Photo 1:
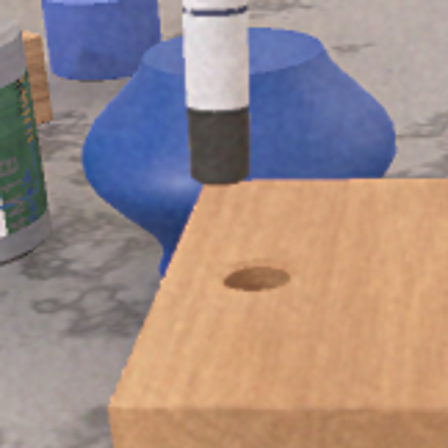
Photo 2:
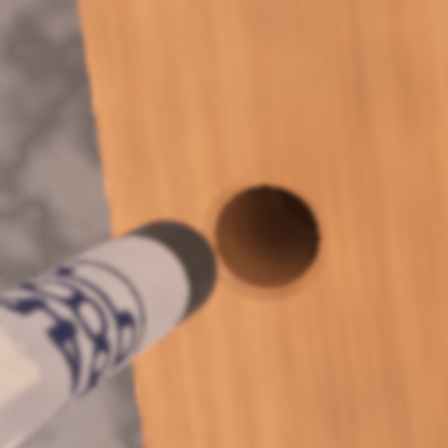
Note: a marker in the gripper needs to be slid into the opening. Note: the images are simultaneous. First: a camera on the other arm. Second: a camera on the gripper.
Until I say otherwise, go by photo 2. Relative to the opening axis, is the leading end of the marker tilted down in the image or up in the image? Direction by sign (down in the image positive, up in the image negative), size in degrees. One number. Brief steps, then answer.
Leading end at (169, 268)
30 mm back along its center line: (83, 321)
If it were straight, that would be at (76, 341)
The difference has a component of 20.0 px up in the image
At about 10.25 px/mm, that's 20.0 / 10.25 = 2.0 mm
Its back end leans asin(2.0 / 30) = 4° that way, so its leading end points down in the image
Final answer: 4

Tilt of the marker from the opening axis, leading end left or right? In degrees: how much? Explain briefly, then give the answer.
Leading end at (169, 268)
30 mm back along its center line: (83, 321)
If it were straight, that would be at (76, 341)
The difference has a component of 7.6 px right
At about 10.58 px/mm, that's 7.6 / 10.58 = 0.7 mm
Its back end leans asin(0.7 / 30) = 1° that way, so its leading end points left
Final answer: Left, 1 degree

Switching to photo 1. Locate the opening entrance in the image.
(256, 274)

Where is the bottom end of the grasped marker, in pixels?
(220, 178)

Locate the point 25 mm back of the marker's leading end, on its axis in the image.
(215, 38)

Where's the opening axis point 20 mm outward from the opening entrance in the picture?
(251, 174)

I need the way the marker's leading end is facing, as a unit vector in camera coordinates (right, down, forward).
[0.02, 0.85, 0.53]

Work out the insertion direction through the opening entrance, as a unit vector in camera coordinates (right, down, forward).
[0.06, 0.82, 0.57]

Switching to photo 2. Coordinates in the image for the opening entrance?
(264, 239)

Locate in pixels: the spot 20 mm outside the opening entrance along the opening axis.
(221, 277)

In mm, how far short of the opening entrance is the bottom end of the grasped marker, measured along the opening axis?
18.8 mm

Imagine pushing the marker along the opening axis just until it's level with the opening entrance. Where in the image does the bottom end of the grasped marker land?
(214, 233)

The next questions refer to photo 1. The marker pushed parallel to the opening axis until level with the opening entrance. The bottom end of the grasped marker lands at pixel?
(227, 271)

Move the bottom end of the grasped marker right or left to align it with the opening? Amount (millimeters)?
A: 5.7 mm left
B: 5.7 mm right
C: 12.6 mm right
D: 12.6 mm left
B

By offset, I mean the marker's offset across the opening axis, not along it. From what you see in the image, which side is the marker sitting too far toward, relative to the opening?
The left
